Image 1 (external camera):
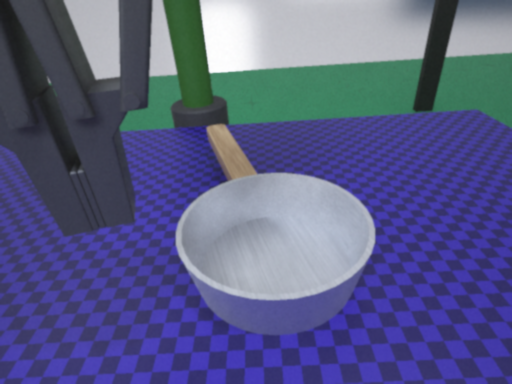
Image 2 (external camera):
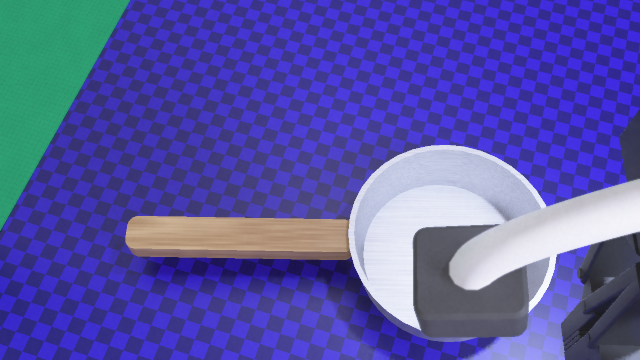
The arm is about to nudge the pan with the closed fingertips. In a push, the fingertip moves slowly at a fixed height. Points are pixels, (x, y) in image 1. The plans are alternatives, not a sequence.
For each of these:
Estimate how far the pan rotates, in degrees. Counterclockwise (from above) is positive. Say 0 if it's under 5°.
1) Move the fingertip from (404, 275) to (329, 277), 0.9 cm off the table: -18
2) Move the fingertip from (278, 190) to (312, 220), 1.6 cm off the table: -27
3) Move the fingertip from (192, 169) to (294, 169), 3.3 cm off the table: -44
